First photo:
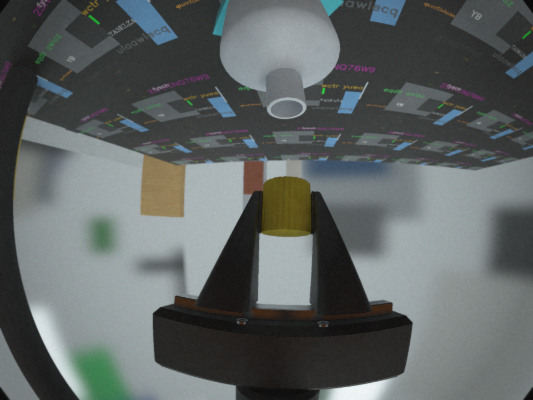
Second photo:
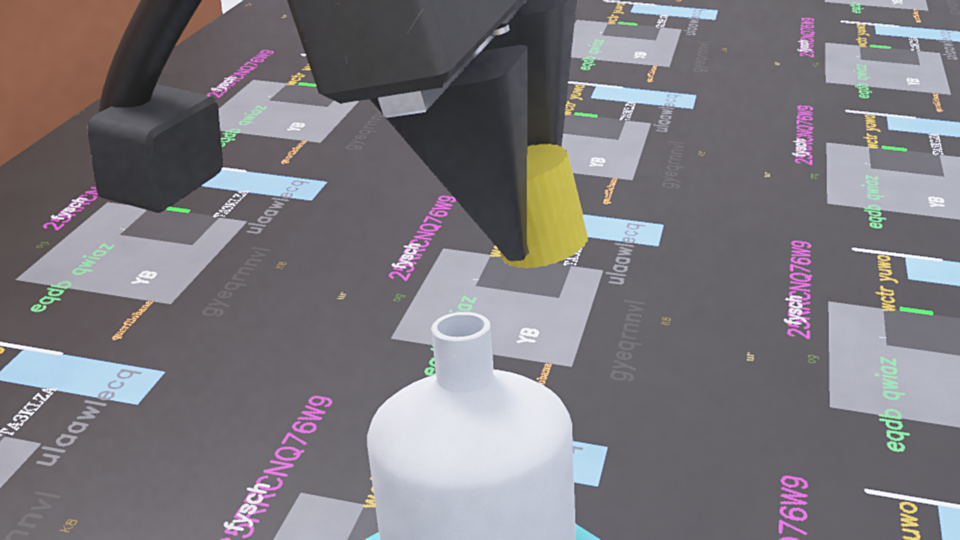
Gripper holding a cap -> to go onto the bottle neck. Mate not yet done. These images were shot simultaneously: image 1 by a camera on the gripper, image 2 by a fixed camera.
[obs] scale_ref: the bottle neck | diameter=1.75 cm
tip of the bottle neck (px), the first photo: (286, 109)
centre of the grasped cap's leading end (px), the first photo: (286, 185)
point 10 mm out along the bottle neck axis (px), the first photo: (288, 128)
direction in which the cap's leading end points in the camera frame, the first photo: [0.04, -0.95, 0.31]
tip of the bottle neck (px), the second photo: (460, 325)
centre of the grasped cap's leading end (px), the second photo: (544, 246)
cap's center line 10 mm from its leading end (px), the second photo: (535, 213)
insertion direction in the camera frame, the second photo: [0.06, 0.89, 0.44]
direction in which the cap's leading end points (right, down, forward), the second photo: [0.26, 0.86, 0.44]
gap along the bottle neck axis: 29 mm
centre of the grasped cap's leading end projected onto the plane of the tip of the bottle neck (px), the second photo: (548, 337)
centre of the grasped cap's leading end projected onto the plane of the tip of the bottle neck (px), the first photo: (283, 136)
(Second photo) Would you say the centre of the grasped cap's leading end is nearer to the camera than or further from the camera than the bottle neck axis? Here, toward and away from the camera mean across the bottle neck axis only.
nearer
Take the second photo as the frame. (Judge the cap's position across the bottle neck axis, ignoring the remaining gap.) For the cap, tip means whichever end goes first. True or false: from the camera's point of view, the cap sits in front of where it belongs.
True
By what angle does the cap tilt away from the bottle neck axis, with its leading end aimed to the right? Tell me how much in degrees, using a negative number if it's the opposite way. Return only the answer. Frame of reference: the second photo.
+11
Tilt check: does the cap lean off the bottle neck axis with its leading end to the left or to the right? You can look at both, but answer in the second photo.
right
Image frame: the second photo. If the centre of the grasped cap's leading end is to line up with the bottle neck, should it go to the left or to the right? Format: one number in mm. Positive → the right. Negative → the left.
-25
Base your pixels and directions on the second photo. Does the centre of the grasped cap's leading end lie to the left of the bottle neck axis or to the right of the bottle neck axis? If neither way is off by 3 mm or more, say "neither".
right
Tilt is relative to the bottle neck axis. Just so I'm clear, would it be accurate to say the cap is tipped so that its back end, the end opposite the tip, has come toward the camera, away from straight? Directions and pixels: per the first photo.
Yes
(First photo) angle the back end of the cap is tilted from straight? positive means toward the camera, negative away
+11°
